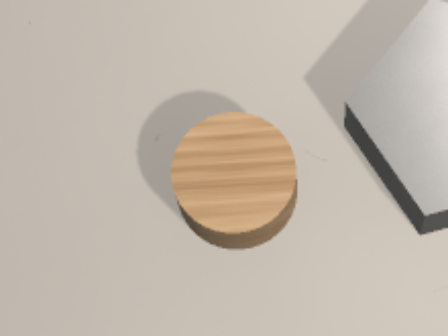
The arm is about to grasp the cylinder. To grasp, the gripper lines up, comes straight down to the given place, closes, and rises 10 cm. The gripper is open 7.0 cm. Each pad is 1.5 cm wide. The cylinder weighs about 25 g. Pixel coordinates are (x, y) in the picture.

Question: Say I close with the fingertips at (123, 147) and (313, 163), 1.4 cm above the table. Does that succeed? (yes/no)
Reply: yes
